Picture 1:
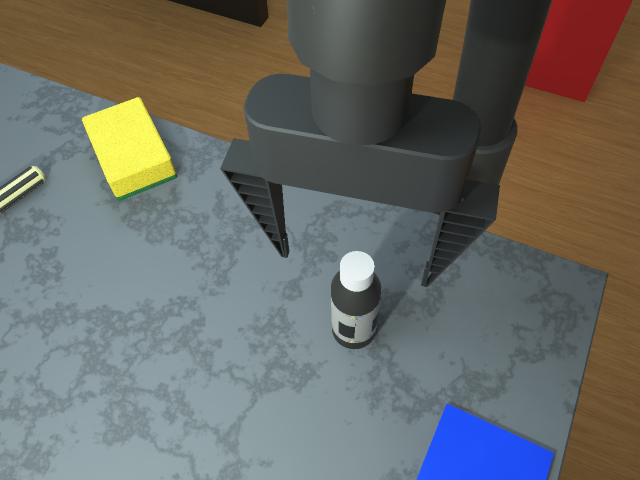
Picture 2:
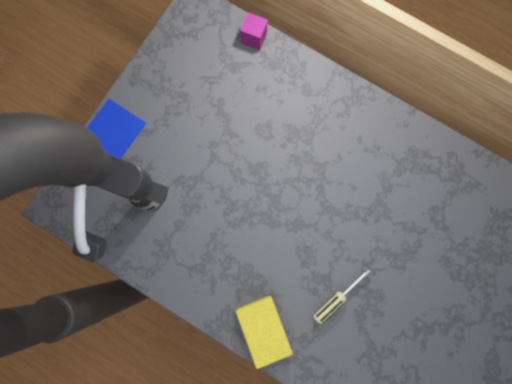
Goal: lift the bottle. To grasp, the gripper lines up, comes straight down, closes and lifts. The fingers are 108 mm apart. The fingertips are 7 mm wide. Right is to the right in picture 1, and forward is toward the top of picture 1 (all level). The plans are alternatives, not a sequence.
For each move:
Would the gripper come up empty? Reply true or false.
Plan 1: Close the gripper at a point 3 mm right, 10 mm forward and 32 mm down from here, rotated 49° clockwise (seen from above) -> false
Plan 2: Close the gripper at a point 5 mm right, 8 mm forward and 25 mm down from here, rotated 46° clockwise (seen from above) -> false
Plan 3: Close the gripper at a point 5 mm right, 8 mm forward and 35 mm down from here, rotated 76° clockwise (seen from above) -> false
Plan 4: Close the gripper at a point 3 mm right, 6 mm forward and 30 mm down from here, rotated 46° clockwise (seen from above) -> false
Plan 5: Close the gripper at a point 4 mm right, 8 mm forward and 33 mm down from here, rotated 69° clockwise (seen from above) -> false
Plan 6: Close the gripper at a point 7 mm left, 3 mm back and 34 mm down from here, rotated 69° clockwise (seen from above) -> true
